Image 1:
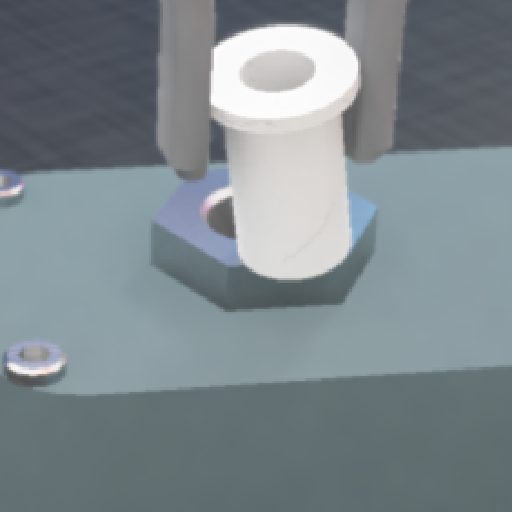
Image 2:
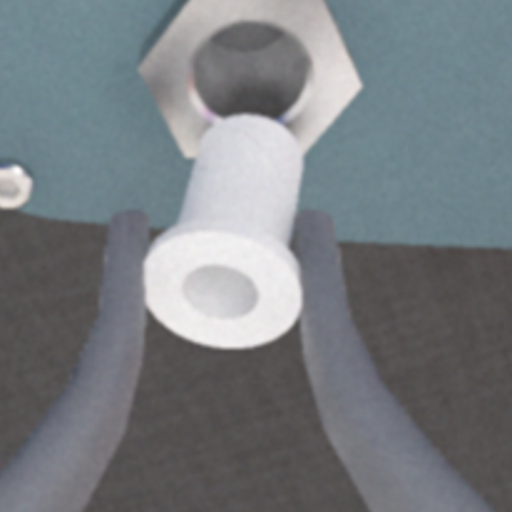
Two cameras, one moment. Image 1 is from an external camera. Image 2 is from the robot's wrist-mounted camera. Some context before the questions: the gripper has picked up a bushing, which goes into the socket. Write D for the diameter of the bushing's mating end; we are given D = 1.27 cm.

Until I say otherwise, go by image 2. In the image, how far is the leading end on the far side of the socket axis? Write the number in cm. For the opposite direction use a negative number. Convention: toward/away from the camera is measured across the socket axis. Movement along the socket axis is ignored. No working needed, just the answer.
1.01

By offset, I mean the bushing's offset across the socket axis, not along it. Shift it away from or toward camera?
Toward
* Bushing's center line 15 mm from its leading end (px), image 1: x=283, y=135
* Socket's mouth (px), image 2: x=250, y=77
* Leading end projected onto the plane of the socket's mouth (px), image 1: x=293, y=255
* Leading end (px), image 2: x=250, y=157
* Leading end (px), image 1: x=294, y=243
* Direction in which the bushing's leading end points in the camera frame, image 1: [0.11, 0.78, 0.61]
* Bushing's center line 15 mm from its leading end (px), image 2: x=232, y=239
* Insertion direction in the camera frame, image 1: [-0.02, 0.87, 0.49]
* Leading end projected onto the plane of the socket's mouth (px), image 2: x=250, y=151
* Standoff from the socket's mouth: 0.15 cm

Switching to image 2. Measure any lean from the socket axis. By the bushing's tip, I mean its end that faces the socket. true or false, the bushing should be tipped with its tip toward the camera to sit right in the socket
false

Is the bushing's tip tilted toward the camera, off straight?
Yes.
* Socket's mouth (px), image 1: x=266, y=213

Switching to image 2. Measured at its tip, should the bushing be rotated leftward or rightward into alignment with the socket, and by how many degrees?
Leftward, 10°

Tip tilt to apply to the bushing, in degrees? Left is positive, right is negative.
+10°

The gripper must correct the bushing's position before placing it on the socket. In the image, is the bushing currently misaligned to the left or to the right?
To the left
